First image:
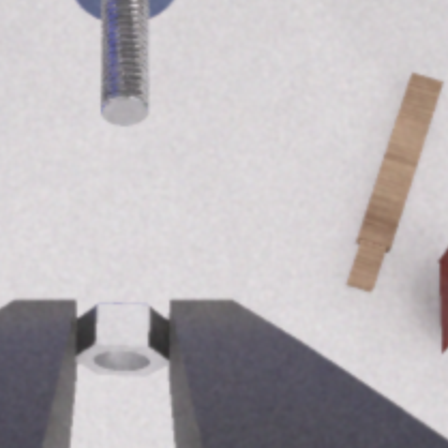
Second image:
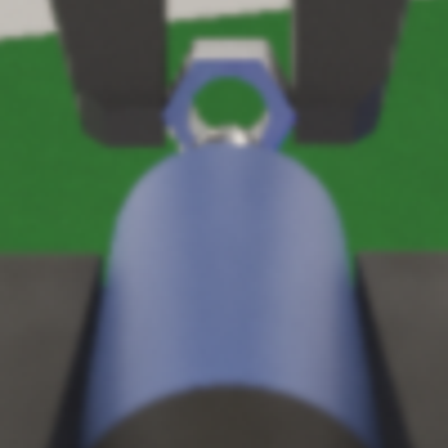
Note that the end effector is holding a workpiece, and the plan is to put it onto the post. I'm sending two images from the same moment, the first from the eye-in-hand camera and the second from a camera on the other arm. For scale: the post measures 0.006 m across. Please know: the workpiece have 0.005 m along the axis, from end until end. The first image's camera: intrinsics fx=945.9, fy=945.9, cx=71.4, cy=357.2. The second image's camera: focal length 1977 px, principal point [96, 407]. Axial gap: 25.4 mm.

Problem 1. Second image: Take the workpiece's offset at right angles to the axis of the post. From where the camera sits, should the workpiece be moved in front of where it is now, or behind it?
in front
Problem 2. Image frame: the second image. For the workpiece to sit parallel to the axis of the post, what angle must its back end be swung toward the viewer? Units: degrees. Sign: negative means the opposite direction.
-1
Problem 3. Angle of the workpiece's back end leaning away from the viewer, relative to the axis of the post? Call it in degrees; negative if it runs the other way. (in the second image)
-1
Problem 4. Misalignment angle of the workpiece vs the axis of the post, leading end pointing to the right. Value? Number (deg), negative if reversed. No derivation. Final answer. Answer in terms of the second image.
-2
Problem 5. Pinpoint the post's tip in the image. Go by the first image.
[124, 113]
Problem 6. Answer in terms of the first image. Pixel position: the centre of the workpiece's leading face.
[123, 319]
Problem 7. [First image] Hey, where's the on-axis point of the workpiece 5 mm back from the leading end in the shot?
[121, 360]
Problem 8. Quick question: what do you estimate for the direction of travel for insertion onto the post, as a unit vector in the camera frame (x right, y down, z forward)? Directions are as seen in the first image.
[0.02, -0.94, 0.33]
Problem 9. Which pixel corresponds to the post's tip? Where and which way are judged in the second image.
[227, 168]
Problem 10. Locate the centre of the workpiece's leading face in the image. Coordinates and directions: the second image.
[228, 114]
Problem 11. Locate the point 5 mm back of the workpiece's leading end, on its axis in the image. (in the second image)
[230, 98]
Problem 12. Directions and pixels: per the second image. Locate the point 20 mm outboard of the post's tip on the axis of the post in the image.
[227, 97]
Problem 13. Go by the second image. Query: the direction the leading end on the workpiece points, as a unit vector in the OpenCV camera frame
[-0.10, 0.40, -0.91]
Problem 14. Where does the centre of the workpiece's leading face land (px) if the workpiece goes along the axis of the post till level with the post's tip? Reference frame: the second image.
[228, 207]
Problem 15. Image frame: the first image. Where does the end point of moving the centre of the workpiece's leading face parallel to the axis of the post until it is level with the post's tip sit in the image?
[124, 125]
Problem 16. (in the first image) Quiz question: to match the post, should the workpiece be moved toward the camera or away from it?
Toward it
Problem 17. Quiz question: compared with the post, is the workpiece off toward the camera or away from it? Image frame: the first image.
Away from it
